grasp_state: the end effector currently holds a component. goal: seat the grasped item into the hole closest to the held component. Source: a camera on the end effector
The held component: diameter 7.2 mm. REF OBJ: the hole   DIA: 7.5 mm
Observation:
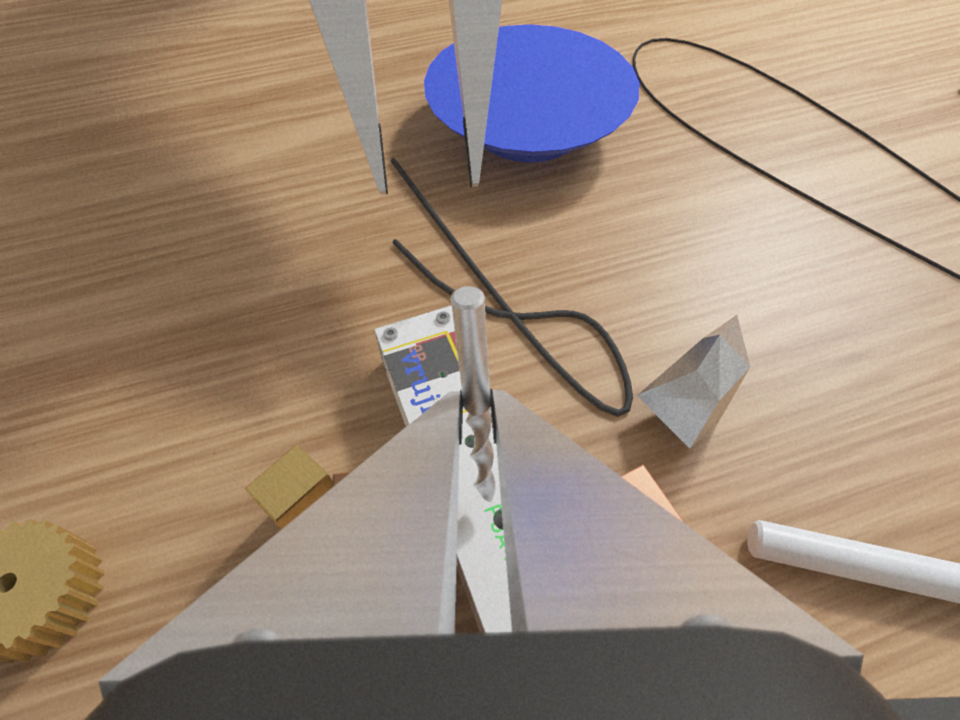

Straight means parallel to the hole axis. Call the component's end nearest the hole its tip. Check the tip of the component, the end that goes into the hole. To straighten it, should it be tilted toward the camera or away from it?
Away from it
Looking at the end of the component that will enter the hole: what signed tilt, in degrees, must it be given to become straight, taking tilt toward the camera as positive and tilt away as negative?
-6°
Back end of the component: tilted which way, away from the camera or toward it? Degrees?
Away from the camera, 6°
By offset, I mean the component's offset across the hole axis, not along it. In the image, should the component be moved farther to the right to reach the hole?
Yes
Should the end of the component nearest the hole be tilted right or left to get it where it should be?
left
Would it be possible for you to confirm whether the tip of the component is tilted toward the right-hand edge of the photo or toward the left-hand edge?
It is tilted toward the right-hand edge.
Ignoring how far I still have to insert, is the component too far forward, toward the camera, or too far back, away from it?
It's too far back.
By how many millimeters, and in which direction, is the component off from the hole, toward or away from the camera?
5.7 mm away from the camera
